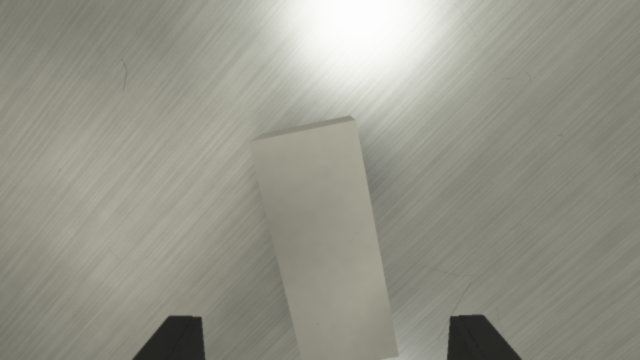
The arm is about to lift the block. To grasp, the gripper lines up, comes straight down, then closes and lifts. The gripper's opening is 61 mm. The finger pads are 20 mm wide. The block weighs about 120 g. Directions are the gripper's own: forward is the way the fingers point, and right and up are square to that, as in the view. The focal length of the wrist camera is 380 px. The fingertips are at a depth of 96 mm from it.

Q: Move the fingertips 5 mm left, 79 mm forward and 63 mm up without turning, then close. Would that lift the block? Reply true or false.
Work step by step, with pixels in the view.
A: Open fingertips: (238, 95) and (383, 94)
Their height above the table: 8 mm
Way in: clear.
The fingers overlap it by 25 mm from their tips.
They meet a corner or a slope.
That's too steep for friction to hold.
Answer: false
